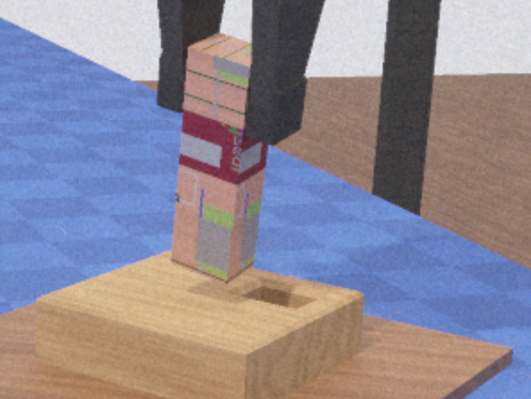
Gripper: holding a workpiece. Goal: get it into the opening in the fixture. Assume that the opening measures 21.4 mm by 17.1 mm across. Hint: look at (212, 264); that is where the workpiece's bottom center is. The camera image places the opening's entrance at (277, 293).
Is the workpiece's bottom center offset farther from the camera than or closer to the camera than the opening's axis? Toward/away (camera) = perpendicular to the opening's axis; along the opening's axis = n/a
Closer

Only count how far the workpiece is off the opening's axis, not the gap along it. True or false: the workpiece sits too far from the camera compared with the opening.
False

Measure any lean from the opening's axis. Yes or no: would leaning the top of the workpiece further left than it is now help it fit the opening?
yes

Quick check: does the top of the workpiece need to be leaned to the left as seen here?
Yes.

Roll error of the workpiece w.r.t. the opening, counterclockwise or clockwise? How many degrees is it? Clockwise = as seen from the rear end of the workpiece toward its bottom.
Counterclockwise, 0.8 degrees

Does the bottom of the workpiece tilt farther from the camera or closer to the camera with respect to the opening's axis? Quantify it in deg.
Farther, 13.4 degrees

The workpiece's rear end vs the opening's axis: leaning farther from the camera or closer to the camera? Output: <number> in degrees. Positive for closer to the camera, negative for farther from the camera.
13.4

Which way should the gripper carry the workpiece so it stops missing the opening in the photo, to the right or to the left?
It should carry it to the right.

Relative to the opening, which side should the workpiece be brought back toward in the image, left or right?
Right

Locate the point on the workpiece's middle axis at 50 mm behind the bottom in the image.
(228, 108)

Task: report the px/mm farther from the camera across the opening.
1.0

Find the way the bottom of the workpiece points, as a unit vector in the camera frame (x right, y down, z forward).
[-0.08, 0.82, 0.57]

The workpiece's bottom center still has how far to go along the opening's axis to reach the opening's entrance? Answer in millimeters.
10.5 mm

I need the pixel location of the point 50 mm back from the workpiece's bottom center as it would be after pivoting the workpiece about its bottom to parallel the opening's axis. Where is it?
(219, 96)

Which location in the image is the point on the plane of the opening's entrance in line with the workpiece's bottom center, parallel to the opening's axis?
(210, 297)

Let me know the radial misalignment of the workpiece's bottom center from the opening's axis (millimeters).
21.9 mm
